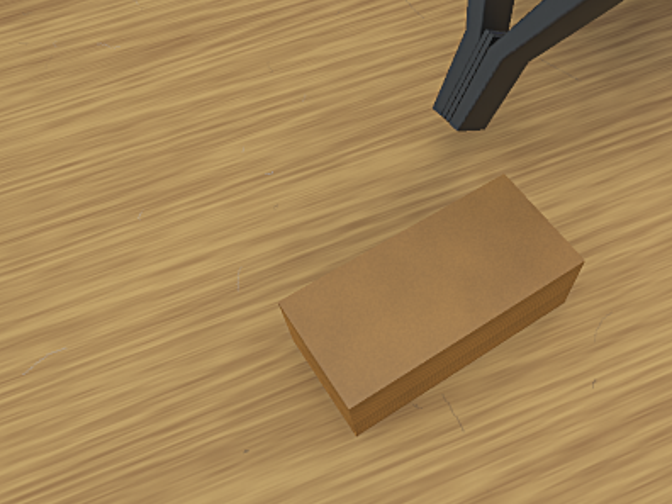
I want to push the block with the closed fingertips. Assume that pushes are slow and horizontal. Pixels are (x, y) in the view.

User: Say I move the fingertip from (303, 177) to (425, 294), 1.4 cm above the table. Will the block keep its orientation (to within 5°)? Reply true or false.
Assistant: true
